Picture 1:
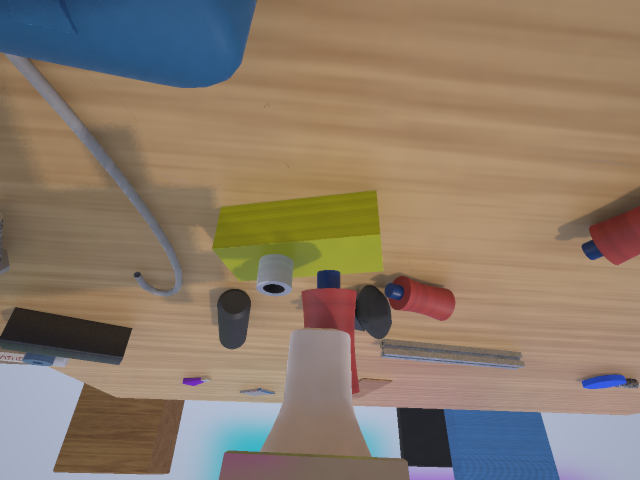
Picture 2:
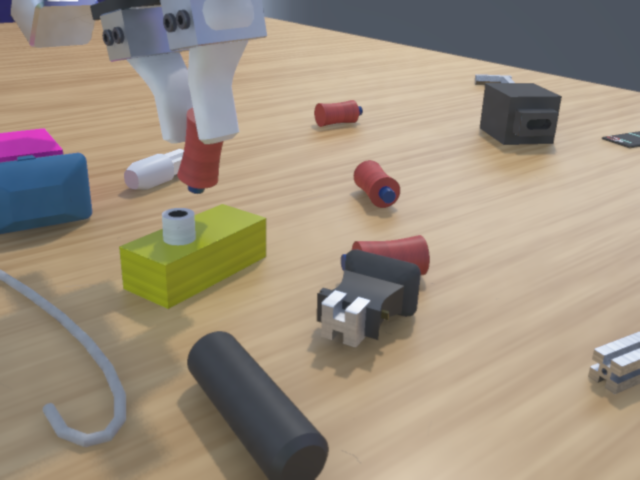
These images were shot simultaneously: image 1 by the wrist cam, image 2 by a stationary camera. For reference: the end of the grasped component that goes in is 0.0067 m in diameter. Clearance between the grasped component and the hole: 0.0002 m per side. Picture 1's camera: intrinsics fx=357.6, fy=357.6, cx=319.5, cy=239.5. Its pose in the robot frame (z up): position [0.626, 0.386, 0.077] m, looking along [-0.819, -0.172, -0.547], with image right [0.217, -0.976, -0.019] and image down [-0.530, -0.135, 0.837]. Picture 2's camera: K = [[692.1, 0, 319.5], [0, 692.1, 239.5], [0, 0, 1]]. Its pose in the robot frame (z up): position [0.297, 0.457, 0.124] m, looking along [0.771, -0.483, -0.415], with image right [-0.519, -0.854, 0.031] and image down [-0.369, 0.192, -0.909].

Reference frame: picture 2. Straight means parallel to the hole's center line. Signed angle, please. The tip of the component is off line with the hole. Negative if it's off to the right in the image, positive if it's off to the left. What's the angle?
10°
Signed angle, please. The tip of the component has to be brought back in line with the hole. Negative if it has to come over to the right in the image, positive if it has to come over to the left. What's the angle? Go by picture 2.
-10°
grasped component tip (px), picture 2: [195, 189]
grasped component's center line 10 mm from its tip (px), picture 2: [199, 167]
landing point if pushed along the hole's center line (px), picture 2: [196, 192]
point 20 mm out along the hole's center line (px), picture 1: [267, 350]
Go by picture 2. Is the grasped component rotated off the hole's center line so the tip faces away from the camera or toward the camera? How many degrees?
away, 14°
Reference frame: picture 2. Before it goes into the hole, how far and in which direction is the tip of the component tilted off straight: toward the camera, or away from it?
14° away from the camera
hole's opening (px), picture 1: [273, 288]
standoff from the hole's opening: 1 mm
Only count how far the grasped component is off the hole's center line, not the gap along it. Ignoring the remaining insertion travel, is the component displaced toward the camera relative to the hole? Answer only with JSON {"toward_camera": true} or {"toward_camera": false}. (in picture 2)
{"toward_camera": false}
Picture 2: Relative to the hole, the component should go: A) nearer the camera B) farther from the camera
A
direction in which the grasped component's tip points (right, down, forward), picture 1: [0.00, -0.96, 0.28]
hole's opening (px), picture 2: [178, 213]
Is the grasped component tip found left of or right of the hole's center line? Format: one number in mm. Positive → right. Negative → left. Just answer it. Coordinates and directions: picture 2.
7
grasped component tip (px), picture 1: [328, 272]
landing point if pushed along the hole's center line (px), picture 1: [328, 268]
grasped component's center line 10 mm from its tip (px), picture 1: [329, 307]
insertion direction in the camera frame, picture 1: [0.02, -0.84, 0.55]
